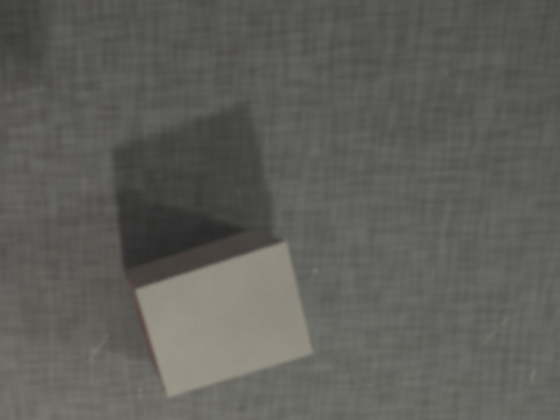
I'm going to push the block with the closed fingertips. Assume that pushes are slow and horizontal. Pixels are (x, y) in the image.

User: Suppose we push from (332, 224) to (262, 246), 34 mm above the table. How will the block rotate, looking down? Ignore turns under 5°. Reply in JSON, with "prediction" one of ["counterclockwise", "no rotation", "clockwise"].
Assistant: {"prediction": "counterclockwise"}
